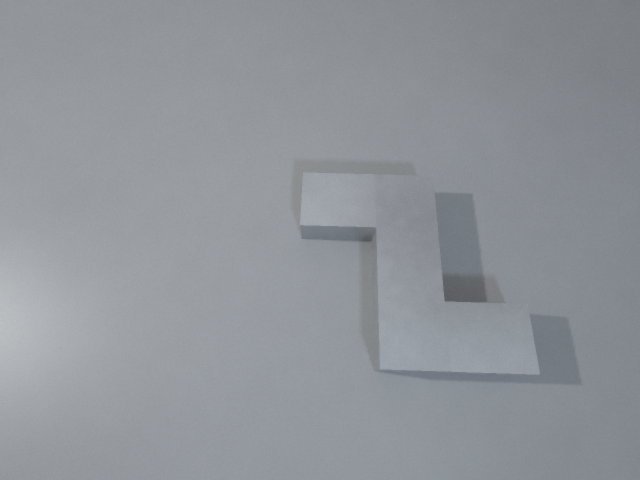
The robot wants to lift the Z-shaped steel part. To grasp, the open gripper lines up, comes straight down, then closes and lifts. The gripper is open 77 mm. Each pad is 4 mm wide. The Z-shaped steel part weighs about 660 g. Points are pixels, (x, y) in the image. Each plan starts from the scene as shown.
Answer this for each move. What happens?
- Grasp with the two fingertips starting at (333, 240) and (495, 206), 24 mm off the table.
The fingers miss it, and close on air.
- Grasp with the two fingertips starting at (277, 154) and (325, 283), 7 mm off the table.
A finger catches its edge, and pushes it aside.
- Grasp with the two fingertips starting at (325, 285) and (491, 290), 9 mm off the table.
It's held firmly, and lifts cleanly.
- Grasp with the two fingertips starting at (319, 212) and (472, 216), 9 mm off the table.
A finger hits the Z-shaped steel part on the way in.
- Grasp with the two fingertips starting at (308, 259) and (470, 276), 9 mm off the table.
It's held firmly, and lifts cleanly.
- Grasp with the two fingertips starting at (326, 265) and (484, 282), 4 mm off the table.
It's held firmly, and lifts cleanly.
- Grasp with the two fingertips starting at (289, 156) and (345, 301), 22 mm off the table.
The fingers miss it, and close on air.
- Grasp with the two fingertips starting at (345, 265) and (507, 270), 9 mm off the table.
It's held firmly, and lifts cleanly.
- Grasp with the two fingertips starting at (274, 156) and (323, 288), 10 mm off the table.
It slips out as the fingers close.
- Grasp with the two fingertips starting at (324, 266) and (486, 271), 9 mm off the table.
It's held firmly, and lifts cleanly.
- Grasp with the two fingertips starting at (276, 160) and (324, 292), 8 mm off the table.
It slips out as the fingers close.
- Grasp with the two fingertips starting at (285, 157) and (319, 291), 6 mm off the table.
It slips out as the fingers close.
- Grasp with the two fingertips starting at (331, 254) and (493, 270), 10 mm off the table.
It's held firmly, and lifts cleanly.
